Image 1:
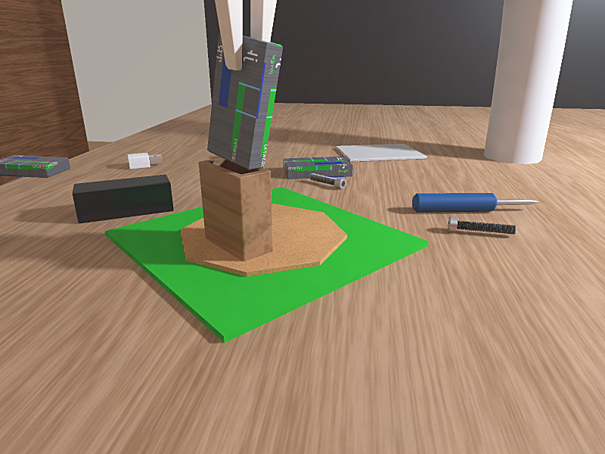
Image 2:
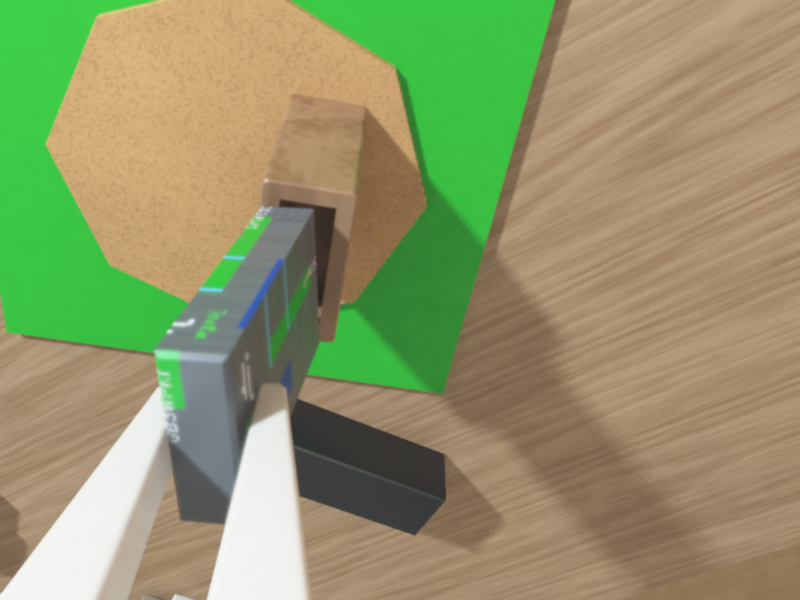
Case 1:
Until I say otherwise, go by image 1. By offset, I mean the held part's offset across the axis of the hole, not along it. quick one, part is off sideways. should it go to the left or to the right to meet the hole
to the left
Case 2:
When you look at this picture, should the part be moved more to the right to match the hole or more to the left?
left
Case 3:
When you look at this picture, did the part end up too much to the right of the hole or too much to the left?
right
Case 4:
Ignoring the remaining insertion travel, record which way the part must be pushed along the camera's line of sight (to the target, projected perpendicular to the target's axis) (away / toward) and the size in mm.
Toward, 0.8 mm
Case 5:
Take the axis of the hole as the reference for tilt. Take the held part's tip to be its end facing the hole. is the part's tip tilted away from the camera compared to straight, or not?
yes
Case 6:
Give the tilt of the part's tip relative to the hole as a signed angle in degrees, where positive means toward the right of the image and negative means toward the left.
-10°
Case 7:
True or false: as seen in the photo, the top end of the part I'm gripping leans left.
False
